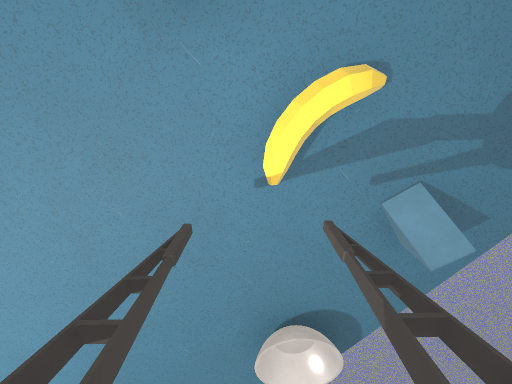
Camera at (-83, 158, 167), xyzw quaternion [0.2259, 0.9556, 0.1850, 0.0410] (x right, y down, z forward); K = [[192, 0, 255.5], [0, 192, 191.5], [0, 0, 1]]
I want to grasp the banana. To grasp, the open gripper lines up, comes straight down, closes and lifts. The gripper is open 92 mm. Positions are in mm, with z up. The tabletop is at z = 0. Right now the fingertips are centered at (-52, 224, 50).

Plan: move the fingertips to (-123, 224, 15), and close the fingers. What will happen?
A finger hits the banana on the way in.
